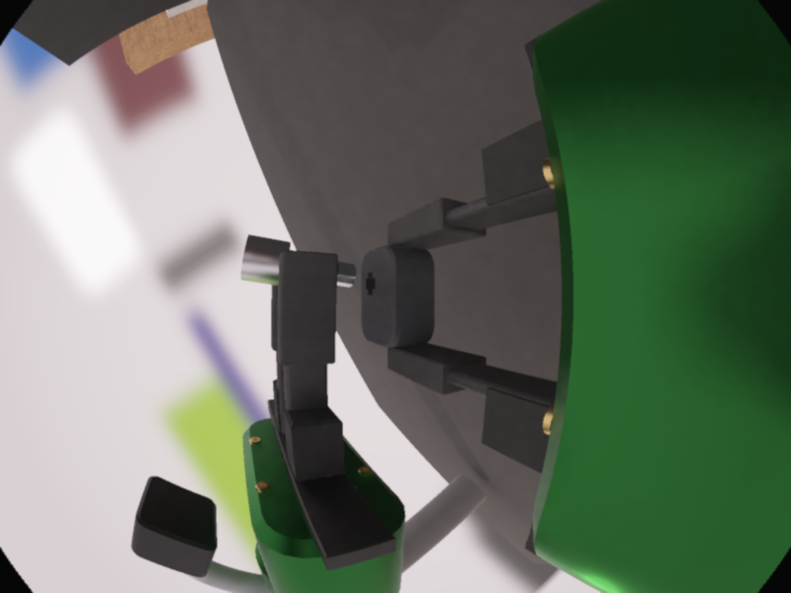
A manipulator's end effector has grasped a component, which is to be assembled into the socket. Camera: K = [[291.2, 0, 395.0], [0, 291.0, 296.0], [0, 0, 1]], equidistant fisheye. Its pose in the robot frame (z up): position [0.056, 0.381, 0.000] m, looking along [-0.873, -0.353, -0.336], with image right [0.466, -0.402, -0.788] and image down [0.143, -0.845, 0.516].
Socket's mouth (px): (370, 283)
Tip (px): (352, 275)
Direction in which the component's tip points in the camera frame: [0.88, 0.14, 0.45]
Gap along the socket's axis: 7.0 mm
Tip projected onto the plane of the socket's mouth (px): (370, 276)

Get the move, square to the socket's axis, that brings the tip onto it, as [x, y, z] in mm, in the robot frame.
[0.4, -2.2, 1.4]

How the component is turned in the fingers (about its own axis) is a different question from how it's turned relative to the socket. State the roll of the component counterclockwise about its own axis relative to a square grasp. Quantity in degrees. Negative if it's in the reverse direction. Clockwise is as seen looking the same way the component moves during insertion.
14

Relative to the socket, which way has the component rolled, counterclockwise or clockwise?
Counterclockwise

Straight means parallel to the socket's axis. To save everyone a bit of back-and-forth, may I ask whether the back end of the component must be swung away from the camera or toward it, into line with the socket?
Toward

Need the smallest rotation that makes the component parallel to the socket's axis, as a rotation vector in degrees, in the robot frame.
[8, 3, -2]

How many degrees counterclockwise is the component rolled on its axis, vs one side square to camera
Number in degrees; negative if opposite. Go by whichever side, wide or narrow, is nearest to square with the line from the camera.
22

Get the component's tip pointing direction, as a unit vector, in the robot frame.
[0.04, -0.63, -0.77]
